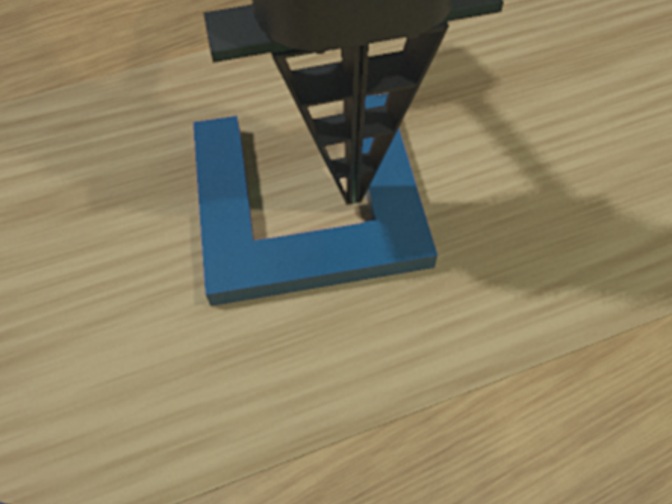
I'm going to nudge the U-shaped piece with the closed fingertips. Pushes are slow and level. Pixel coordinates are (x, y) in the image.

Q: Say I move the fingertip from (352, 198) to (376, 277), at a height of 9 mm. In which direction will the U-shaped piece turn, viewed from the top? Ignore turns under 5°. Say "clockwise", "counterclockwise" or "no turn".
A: clockwise
